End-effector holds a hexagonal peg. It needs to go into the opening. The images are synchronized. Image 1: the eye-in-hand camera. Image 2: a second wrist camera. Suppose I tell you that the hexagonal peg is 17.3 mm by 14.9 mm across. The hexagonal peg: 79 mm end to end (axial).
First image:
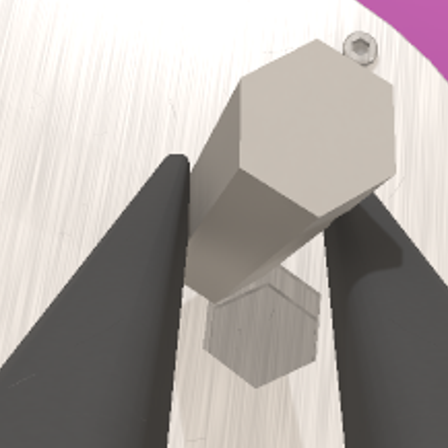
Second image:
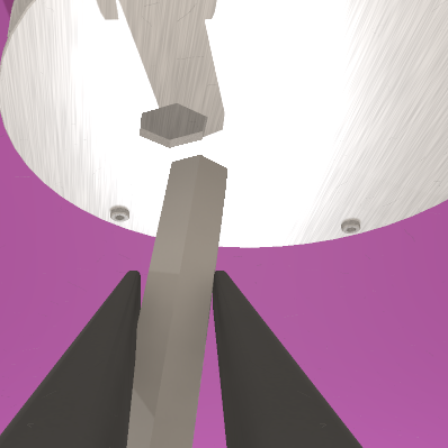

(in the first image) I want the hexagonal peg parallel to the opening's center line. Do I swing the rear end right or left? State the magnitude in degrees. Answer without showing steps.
9° left
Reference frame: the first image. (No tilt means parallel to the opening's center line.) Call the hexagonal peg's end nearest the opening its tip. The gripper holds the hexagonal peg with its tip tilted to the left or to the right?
The tip is tilted to the left.
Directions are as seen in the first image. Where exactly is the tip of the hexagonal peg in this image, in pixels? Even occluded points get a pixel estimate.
[216, 244]
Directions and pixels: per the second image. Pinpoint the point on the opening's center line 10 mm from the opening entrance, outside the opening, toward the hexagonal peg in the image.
[172, 157]
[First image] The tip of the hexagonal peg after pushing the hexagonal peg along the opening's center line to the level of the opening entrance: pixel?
[218, 261]
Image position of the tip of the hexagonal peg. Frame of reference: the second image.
[199, 175]
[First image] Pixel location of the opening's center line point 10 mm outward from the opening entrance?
[262, 305]
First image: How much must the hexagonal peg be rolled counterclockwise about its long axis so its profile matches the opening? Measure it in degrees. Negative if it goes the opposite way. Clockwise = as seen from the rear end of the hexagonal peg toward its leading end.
-6
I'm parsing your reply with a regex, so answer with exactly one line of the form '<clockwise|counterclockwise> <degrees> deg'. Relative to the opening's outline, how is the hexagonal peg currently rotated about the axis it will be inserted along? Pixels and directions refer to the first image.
counterclockwise 6 deg
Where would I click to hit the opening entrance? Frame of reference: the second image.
[172, 126]
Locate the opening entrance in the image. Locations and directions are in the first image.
[262, 320]
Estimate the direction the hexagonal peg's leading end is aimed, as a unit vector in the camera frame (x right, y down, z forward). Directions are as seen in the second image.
[0.15, -0.70, 0.70]
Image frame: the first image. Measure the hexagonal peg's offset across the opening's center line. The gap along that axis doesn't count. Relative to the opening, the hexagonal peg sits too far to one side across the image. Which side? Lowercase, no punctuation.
left
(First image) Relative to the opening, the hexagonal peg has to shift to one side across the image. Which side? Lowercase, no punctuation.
right
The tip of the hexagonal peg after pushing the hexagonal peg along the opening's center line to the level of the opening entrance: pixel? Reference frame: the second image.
[198, 146]
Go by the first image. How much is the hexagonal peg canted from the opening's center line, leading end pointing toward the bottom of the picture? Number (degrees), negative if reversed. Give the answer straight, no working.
-7
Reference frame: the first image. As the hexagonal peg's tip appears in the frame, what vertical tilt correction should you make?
Tip tilted down
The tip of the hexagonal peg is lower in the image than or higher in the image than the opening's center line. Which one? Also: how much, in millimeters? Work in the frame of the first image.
9 mm higher
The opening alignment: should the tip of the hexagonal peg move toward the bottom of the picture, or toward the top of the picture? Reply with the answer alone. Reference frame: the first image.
Down
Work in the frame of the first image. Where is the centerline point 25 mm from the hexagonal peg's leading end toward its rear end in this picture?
[239, 218]
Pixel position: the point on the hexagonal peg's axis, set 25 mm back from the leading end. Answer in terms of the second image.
[186, 253]
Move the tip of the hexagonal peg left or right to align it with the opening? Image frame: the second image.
Left
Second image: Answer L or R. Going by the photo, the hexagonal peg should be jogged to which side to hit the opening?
L
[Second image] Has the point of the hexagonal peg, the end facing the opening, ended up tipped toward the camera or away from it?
Away from it
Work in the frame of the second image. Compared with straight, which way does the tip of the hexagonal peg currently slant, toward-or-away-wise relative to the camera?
Away from the camera
